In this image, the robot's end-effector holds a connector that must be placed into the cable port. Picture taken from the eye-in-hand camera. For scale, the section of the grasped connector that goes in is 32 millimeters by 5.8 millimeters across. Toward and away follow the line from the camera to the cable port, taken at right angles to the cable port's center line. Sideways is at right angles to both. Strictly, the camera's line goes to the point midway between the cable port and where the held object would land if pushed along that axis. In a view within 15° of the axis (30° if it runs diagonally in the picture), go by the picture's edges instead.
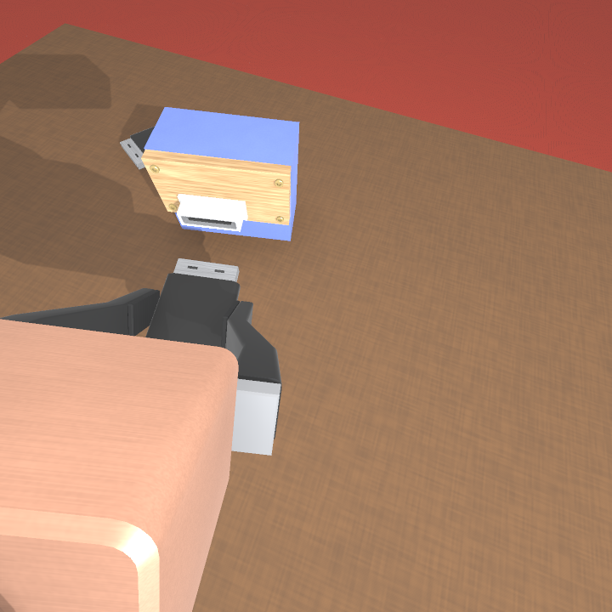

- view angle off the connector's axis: 60°
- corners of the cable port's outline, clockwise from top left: [180, 216], [235, 222], [236, 229], [184, 223]
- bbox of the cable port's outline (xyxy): [180, 216, 236, 229]
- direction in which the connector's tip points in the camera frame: [0.10, -0.89, 0.44]
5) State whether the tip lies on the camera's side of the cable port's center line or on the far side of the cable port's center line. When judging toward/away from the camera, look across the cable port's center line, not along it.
camera's side
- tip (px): [209, 264]
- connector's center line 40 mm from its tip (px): [189, 334]
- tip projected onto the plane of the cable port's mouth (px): [222, 219]
